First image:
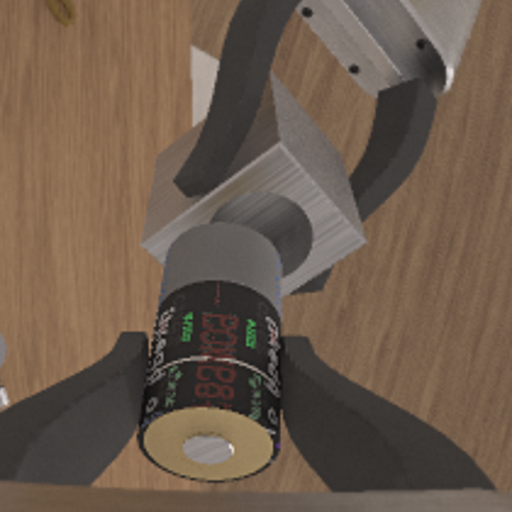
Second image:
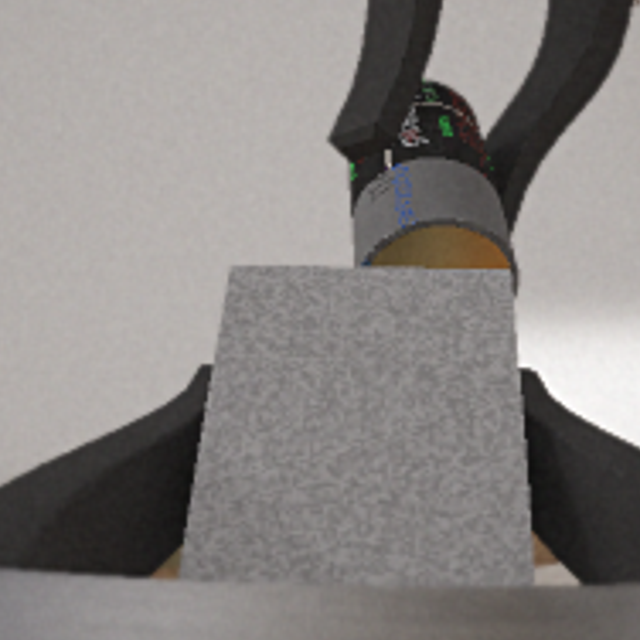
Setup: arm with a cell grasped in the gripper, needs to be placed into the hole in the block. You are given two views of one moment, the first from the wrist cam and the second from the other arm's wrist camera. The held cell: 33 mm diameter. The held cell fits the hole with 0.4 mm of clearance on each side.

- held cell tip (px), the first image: (223, 266)
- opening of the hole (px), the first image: (259, 239)
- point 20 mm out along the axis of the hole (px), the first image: (262, 274)
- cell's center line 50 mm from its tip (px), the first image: (211, 408)
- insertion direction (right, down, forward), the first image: [0.00, -0.59, 0.81]
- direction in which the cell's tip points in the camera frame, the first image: [0.05, -0.70, 0.71]
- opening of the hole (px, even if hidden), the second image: (375, 363)
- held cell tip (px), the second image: (438, 287)
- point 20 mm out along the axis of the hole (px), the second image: (378, 285)
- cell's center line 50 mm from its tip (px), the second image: (417, 159)
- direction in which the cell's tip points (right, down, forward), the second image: [0.04, 0.62, -0.78]
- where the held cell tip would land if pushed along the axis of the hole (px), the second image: (440, 382)
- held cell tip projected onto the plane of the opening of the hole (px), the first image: (223, 222)
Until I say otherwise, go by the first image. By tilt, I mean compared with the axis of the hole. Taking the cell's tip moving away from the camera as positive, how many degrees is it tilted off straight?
-8°
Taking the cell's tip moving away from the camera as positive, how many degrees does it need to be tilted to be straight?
8°
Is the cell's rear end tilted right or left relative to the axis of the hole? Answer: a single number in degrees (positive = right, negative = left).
-3
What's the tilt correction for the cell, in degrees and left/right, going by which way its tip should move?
3° left
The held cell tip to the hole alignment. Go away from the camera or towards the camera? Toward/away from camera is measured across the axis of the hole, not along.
away
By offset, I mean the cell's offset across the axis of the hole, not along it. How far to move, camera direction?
6.4 mm away from the camera.
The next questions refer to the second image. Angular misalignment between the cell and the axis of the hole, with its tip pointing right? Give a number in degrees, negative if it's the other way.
+5
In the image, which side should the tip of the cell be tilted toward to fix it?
Left
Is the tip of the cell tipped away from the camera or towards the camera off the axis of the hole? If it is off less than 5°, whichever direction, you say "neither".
towards
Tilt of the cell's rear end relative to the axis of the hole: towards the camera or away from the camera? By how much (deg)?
away, 8°
